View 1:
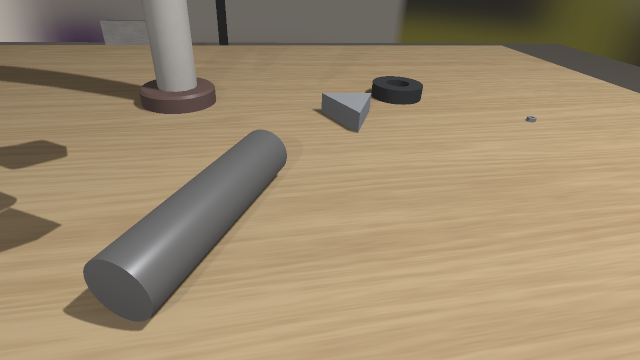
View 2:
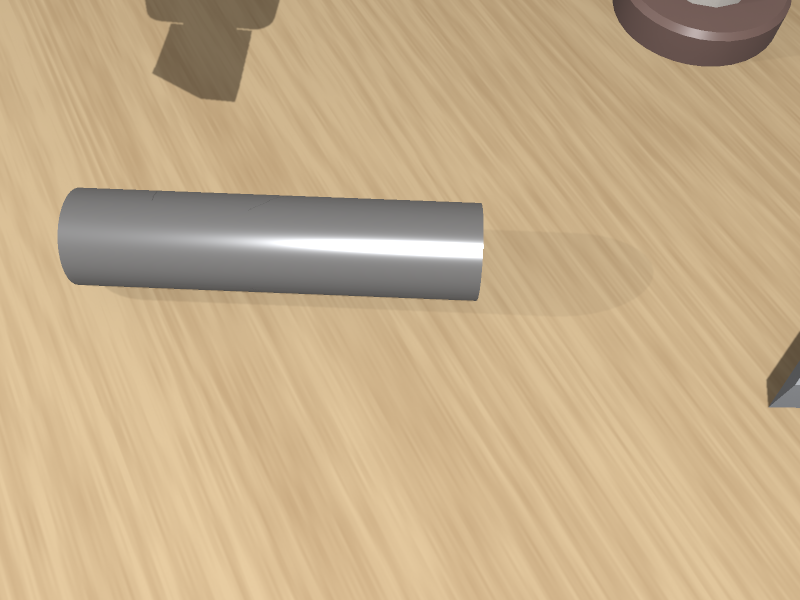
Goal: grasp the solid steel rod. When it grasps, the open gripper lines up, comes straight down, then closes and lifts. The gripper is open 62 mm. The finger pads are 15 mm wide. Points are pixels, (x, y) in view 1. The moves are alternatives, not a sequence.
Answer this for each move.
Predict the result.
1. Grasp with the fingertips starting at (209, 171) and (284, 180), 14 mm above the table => It swings in the fingers, since they grip too far from its center of mass.
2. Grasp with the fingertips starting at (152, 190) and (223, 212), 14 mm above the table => A finger hits the solid steel rod on the way in.
